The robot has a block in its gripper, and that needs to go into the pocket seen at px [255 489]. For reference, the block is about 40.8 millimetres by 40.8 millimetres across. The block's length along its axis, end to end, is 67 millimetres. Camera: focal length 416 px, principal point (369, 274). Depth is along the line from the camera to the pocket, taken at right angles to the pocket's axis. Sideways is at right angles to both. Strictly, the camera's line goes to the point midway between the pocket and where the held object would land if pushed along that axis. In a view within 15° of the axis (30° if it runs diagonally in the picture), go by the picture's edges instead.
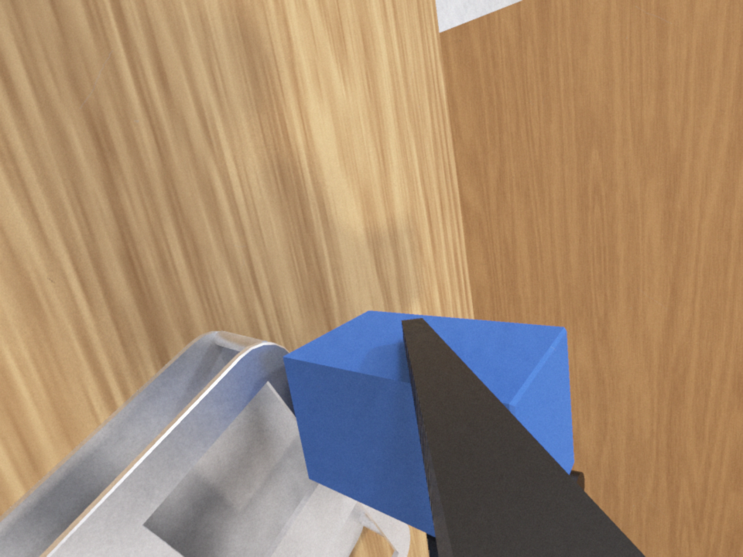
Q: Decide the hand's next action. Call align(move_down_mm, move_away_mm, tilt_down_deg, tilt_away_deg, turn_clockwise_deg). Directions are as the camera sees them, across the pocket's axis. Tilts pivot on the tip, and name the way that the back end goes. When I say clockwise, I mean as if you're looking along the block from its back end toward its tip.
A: align(36.7, -11.0, 2, -1, -23)

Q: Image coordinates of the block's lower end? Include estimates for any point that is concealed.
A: (339, 387)

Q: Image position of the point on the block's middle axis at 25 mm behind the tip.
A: (401, 402)

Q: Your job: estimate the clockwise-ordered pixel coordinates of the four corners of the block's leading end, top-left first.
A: (283, 357), (366, 312), (382, 410), (308, 474)

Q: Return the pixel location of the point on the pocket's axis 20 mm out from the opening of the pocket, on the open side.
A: (299, 517)

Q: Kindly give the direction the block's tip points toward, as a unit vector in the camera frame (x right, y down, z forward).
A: [-0.78, -0.01, 0.63]

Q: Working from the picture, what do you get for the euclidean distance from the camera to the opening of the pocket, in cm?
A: 14.1 cm

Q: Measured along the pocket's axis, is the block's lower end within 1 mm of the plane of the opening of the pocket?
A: No

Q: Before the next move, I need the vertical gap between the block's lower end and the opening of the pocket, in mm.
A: 5.1

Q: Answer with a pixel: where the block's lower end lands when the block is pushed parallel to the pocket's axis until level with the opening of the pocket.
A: (329, 384)

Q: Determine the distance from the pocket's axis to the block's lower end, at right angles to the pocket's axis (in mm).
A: 38.3
